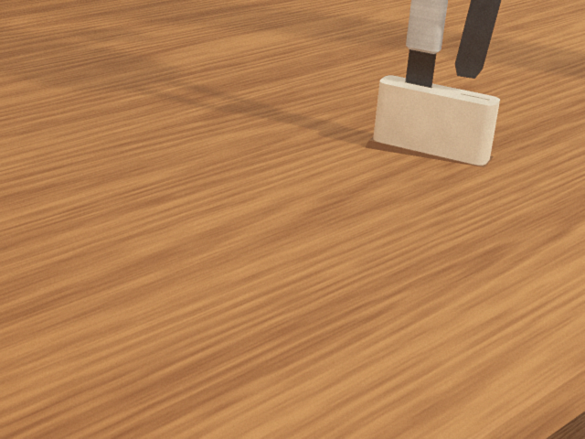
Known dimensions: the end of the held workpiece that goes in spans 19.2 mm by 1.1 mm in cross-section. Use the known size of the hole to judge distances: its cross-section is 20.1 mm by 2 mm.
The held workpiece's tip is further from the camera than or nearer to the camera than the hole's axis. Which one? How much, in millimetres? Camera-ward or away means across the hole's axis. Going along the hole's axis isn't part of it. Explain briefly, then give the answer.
Tip at (465, 77), hole at (475, 96)
Gap along the axis ≈ 11.4 mm
Pushed straight in, it lands at (463, 93)
Its miss has a component of 1.9 px further from the camera
Scale that way ≈ 0.46 px/mm
Offset = 1.9 / 0.46 = 4.1 mm
=> further, 4.1 mm
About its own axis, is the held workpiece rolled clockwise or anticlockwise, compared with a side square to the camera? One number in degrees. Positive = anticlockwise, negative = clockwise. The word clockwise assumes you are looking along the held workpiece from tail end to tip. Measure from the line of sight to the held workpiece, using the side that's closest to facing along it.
11
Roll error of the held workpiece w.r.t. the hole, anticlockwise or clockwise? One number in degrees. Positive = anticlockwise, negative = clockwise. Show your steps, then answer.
Across its tip, its midline runs from (456, 75) to (474, 78)
Matched to the hole, that would run from (457, 74) to (474, 80)
So it's rolled about 22° anticlockwise
=> 22
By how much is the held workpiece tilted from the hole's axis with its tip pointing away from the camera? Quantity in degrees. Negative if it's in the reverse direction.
6
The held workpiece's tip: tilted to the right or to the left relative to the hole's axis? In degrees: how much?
left, 5°
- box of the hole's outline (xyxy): [460, 93, 489, 100]
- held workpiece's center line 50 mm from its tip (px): (484, 7)
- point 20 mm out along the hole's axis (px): (479, 68)
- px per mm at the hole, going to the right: 1.5
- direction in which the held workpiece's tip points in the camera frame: [-0.14, 0.83, 0.54]
